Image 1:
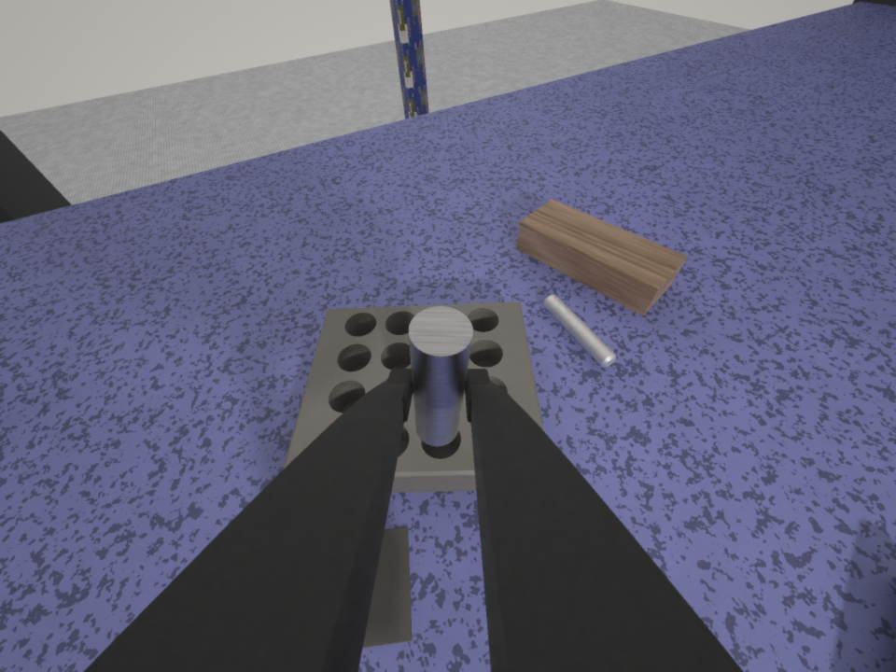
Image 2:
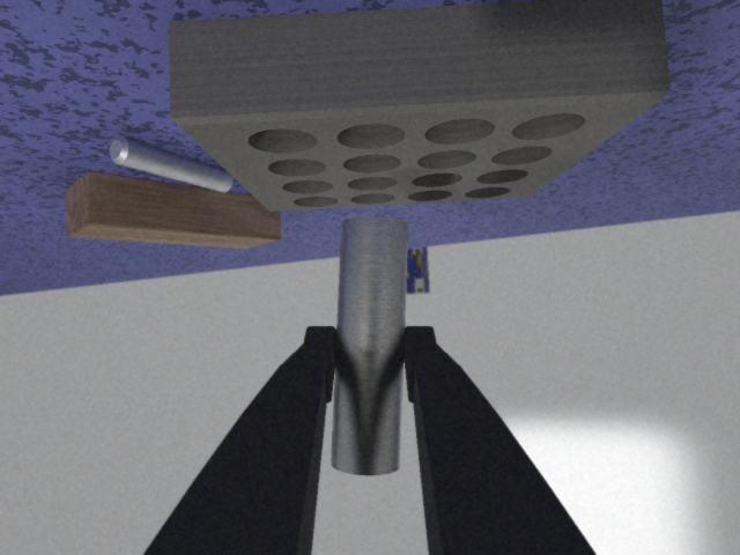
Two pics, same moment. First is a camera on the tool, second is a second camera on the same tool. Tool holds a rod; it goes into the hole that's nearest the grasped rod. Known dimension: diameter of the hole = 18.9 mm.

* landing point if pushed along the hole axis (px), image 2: x=369, y=130

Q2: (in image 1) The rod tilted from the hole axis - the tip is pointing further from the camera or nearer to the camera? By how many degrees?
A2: 1° further
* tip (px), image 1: x=437, y=425
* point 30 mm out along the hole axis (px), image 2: x=376, y=245
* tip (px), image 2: x=374, y=223
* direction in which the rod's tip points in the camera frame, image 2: [0.04, -1.00, 0.08]

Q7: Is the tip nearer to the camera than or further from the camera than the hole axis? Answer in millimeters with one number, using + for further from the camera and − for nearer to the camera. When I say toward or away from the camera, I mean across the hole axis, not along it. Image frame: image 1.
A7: -4.7

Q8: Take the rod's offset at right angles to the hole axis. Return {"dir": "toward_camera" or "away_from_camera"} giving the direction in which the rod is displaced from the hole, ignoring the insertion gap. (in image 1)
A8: {"dir": "toward_camera"}
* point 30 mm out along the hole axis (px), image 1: x=435, y=409
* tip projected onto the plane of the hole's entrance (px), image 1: x=441, y=448
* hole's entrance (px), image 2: x=371, y=137
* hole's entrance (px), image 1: x=440, y=438

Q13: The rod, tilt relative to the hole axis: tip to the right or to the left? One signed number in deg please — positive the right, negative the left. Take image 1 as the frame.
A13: -5

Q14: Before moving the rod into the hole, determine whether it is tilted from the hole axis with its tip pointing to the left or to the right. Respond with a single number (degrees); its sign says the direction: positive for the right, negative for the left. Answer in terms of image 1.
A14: -5
